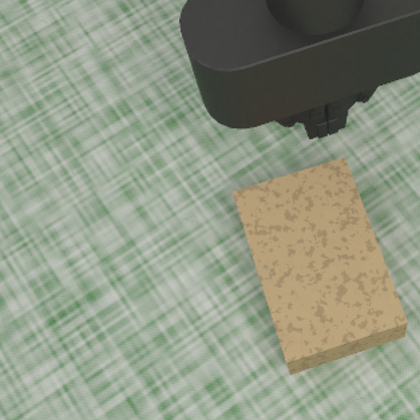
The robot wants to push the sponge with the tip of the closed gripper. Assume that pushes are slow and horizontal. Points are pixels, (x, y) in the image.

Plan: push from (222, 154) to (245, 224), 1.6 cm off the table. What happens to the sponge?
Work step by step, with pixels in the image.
In the image, it goes mostly down.
The center of mass is at (318, 263).
The push's line passes left of the center of mass.
Pushing down, left of the center of mass, turns it counterclockwise.
Answer: It slides, and turns counterclockwise by about 10° (seen from above).
